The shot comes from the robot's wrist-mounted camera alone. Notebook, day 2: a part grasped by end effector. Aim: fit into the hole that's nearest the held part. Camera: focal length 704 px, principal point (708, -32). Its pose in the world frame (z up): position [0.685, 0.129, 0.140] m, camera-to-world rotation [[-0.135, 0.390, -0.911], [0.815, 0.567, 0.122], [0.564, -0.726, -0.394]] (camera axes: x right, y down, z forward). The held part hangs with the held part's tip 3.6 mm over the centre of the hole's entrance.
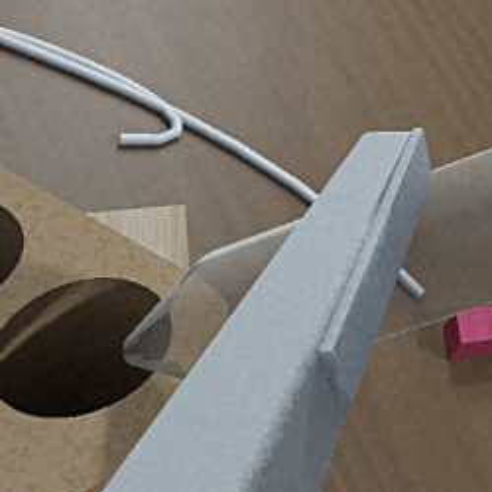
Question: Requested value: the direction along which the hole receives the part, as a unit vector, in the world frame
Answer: [0.00, 0.00, -1.00]
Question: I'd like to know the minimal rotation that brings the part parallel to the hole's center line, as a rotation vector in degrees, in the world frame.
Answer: [32, 7, 0]
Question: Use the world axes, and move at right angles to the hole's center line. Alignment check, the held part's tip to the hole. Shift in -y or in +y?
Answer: -y
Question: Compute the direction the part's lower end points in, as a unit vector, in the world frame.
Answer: [0.12, -0.53, -0.84]
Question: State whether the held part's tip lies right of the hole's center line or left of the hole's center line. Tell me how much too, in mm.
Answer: right, 7.8 mm
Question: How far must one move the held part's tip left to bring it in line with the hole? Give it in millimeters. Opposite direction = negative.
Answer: +7.8
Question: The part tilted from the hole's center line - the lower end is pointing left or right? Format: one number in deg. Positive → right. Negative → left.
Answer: -32
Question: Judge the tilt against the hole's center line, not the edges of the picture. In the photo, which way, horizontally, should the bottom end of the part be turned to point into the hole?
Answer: Right
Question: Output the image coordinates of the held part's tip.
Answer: (139, 347)
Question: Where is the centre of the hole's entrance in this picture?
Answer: (86, 342)
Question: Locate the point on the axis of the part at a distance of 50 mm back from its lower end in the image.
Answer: (375, 265)
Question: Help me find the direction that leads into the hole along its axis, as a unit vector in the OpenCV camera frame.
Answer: [-0.56, 0.73, 0.39]
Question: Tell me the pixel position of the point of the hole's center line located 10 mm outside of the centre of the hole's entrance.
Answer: (99, 312)
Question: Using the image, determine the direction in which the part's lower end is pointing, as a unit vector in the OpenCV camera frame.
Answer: [-0.92, 0.36, 0.16]
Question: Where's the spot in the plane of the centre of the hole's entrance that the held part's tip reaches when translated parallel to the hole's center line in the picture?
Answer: (134, 357)
